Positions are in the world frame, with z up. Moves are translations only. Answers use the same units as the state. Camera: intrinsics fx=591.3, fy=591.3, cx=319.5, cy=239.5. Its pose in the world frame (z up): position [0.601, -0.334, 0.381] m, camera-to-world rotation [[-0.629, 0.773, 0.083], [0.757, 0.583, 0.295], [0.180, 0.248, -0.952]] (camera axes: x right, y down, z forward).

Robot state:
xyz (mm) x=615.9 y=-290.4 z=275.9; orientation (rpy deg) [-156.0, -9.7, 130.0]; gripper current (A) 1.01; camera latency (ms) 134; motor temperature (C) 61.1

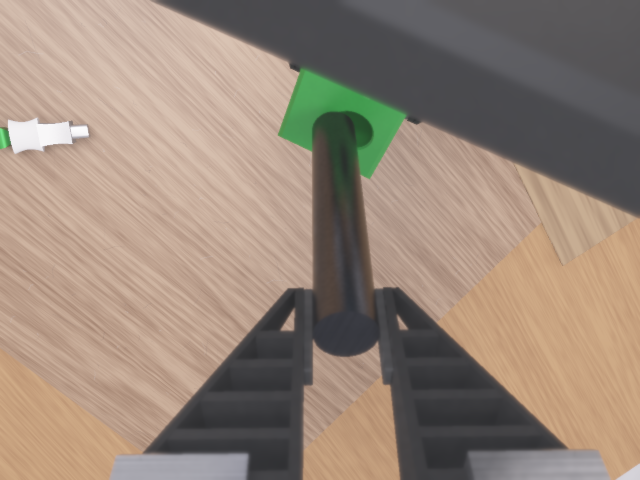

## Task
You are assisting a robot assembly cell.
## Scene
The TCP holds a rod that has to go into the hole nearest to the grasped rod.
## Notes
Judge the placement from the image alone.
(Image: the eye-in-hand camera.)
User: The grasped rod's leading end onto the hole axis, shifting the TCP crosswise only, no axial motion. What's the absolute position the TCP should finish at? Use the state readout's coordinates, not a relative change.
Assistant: x=614.4 y=-286.6 z=277.3
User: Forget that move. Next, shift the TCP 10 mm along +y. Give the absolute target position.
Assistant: x=615.9 y=-280.4 z=275.9
